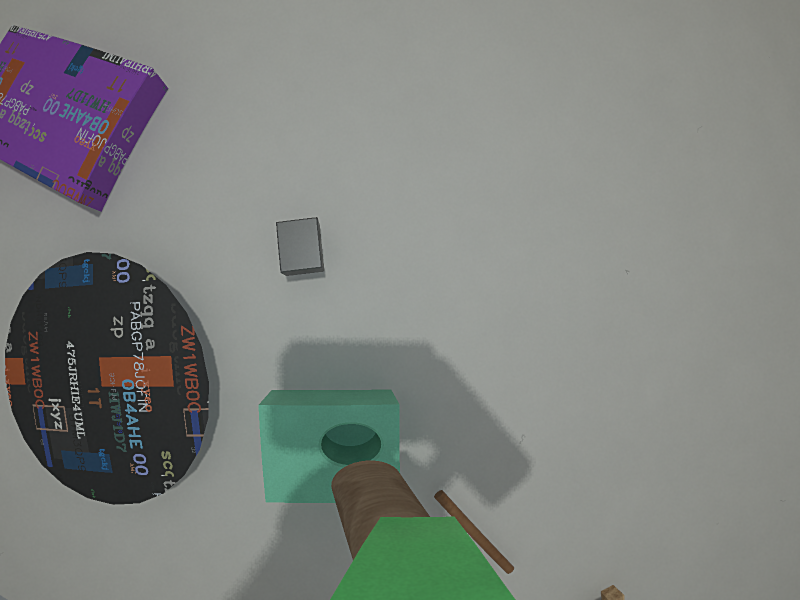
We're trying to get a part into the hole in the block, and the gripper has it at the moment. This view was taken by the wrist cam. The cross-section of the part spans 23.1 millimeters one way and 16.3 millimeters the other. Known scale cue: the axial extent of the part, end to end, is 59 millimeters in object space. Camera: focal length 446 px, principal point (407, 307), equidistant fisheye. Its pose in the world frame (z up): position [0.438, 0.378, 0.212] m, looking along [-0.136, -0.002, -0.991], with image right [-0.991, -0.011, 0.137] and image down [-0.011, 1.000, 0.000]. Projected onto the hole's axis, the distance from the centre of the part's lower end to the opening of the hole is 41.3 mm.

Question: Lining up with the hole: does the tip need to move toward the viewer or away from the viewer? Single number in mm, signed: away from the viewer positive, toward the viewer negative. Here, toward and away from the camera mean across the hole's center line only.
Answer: 0

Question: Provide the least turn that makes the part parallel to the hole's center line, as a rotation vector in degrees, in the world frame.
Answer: [2, 8, 0]

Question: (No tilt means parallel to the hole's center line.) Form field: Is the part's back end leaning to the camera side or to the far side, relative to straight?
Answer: The back end leans 3° to the far side.

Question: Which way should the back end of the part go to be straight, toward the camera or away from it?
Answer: Toward the camera, by 3°.

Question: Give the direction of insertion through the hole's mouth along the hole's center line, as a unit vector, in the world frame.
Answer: [0.00, 0.00, -1.00]

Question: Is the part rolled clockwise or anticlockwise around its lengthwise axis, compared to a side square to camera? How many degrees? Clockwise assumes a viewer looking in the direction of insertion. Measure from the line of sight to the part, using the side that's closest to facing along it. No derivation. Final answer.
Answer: 22 degrees clockwise

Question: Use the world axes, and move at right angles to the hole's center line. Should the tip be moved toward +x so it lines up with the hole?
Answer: yes

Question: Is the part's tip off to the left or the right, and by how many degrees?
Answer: The left, 8°

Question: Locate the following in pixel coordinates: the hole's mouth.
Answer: (351, 445)

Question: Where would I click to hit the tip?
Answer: (366, 482)

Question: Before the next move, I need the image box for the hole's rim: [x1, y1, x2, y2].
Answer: [321, 424, 381, 465]

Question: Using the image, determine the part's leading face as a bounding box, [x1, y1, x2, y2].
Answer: [334, 462, 397, 501]

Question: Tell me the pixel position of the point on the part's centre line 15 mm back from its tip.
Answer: (376, 502)

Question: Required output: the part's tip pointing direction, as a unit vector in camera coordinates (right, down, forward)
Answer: [-0.27, -0.04, 0.96]

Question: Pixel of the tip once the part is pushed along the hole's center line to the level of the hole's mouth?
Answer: (361, 444)

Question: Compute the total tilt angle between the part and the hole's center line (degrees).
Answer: 8
